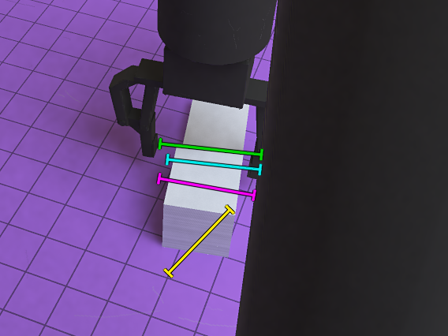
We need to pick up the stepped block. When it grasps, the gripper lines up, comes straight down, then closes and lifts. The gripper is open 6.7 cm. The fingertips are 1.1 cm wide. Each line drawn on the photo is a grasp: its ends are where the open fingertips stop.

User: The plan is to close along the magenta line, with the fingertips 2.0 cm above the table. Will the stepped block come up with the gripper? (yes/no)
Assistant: yes
